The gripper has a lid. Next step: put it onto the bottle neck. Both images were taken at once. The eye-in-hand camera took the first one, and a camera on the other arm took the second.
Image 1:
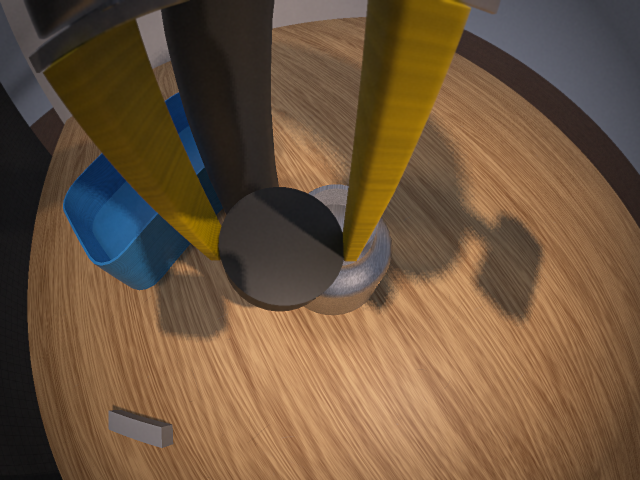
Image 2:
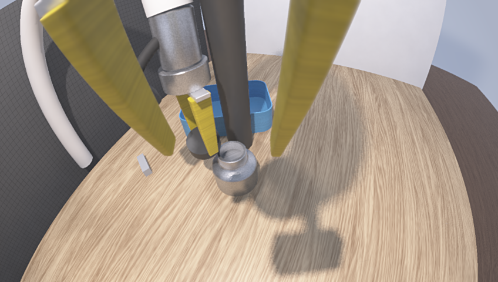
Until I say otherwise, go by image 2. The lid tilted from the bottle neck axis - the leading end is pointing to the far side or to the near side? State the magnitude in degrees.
Far side, 15°

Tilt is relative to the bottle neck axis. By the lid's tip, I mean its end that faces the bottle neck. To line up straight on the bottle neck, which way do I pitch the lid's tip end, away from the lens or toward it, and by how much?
Toward the lens, 15°

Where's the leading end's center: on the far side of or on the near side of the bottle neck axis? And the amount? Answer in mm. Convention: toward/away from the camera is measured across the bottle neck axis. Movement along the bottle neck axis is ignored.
Far side, 17 mm

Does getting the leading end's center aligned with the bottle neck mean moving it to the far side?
No
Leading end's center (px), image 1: (278, 255)
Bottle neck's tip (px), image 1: (337, 215)
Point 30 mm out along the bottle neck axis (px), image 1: (340, 181)
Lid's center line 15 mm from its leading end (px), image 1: (282, 244)
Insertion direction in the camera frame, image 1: [0.00, 0.48, 0.88]
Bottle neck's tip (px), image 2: (231, 150)
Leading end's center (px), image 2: (204, 145)
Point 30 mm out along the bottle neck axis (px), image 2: (228, 138)
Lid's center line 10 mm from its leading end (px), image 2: (203, 142)
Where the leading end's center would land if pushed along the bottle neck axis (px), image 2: (206, 150)
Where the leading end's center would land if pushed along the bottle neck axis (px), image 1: (282, 265)

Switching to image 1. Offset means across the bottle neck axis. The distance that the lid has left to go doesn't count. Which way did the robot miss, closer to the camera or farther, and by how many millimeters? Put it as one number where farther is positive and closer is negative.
-30 mm
